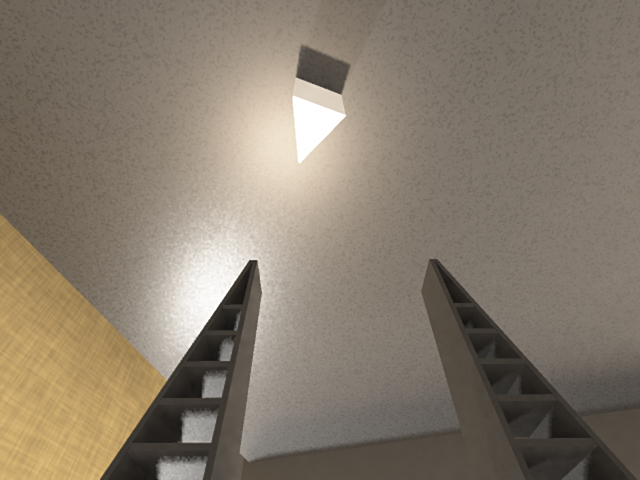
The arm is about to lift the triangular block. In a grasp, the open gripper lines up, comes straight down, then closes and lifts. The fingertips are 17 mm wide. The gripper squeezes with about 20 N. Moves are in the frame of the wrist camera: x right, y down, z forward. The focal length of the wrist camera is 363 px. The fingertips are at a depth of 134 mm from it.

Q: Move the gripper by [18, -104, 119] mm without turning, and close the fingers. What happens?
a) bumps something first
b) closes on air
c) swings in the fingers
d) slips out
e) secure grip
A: a
